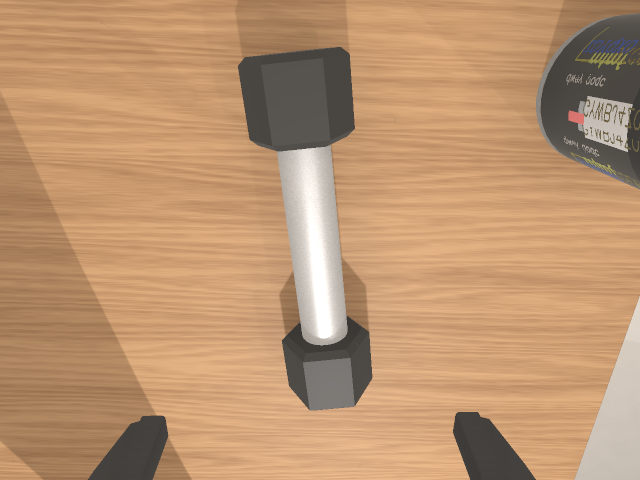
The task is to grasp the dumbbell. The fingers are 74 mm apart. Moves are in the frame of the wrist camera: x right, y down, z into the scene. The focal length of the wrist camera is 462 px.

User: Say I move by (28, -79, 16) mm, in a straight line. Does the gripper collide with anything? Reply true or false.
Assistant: false

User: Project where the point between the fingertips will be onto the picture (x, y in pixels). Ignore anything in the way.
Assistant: (407, 133)

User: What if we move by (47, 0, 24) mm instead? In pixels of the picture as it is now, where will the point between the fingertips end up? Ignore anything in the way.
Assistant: (464, 392)

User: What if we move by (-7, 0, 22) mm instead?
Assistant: (290, 395)

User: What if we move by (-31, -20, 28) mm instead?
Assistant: (216, 327)

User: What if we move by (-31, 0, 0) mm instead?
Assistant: (190, 423)
